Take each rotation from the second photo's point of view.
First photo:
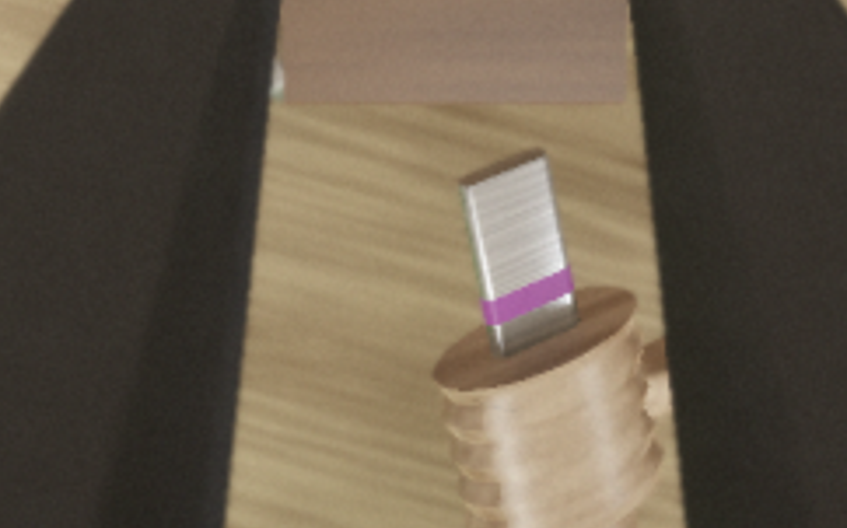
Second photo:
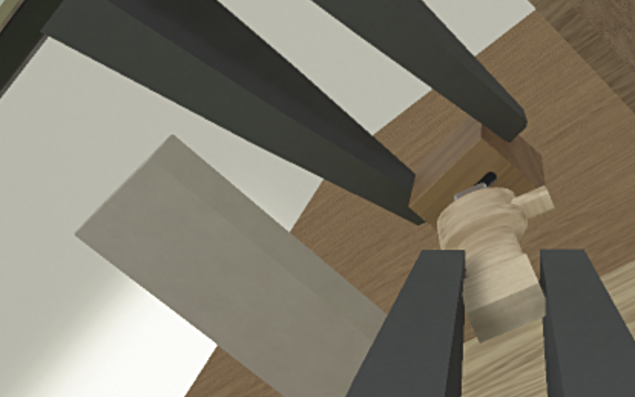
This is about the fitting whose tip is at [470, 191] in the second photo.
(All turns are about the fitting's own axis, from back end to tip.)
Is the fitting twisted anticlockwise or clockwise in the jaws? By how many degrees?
Anticlockwise, 21°

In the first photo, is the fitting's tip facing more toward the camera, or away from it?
Toward

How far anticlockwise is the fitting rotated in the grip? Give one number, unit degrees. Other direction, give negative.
21
